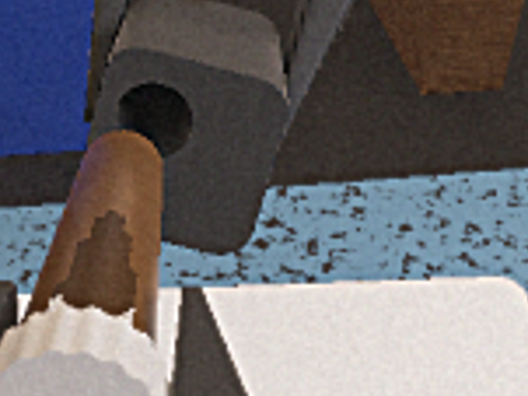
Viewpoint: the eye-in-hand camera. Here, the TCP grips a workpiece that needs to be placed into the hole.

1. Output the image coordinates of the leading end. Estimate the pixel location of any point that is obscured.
(122, 169)

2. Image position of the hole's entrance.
(153, 121)

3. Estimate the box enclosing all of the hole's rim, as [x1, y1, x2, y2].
[113, 83, 192, 158]

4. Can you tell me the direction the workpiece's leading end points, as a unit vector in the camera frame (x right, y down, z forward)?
[-0.07, -0.24, 0.97]

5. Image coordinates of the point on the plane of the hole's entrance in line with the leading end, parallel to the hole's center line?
(130, 139)

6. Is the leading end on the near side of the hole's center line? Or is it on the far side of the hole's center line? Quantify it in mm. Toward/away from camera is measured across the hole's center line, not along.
5 mm to the far side

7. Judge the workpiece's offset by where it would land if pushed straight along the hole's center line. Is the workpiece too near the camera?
No

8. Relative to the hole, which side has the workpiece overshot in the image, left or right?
Left

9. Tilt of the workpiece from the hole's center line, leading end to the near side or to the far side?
Far side

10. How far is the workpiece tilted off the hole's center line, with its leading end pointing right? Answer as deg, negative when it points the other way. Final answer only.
-1

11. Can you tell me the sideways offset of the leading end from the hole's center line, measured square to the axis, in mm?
6
